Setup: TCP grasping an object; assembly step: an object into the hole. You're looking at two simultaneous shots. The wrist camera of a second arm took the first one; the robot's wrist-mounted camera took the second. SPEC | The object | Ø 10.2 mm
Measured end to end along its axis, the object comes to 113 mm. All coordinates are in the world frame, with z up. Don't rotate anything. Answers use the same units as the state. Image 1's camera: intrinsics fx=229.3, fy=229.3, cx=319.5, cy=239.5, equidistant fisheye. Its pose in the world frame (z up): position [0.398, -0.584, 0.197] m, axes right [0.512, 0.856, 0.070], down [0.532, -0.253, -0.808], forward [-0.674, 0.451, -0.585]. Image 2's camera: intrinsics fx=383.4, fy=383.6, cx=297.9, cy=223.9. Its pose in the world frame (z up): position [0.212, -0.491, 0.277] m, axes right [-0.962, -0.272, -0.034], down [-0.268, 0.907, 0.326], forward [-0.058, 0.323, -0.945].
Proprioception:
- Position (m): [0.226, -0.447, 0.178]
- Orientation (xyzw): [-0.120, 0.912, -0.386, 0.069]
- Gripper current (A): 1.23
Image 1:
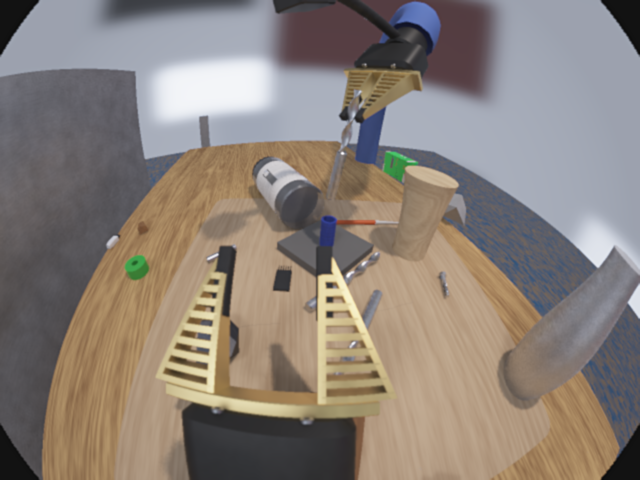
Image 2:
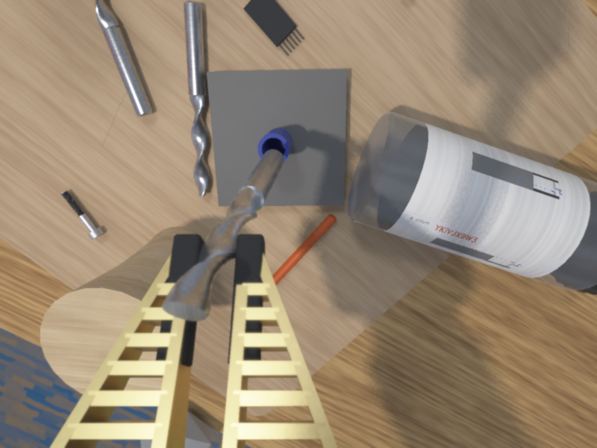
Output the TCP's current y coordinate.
-0.447

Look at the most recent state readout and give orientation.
[-0.120, 0.912, -0.386, 0.069]

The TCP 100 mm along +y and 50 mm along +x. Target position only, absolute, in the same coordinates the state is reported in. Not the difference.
[0.276, -0.347, 0.178]
